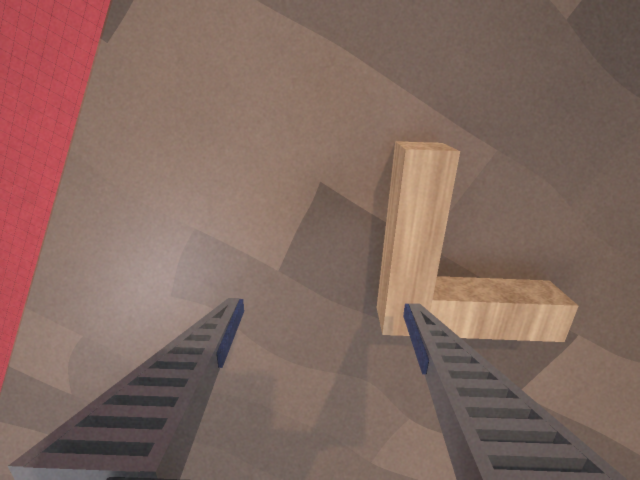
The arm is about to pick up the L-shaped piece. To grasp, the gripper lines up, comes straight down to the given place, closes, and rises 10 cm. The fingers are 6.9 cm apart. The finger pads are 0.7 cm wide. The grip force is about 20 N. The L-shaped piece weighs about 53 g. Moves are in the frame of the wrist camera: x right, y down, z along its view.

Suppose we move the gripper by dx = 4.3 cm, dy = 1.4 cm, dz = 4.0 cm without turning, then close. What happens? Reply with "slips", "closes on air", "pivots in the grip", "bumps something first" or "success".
bumps something first

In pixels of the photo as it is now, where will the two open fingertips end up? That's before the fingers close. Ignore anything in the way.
(338, 317) and (464, 321)

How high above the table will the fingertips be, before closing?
1.1 cm

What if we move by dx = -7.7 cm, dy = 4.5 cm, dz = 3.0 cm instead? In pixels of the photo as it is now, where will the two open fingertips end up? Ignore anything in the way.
(109, 380) and (240, 385)

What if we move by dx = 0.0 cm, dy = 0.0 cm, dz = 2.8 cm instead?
(256, 294) and (390, 298)

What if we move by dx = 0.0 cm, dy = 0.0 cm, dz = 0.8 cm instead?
(247, 301) and (399, 306)

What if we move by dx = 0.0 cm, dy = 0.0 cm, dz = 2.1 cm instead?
(253, 296) and (393, 300)

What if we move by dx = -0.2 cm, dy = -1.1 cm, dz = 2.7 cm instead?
(251, 273) and (386, 277)
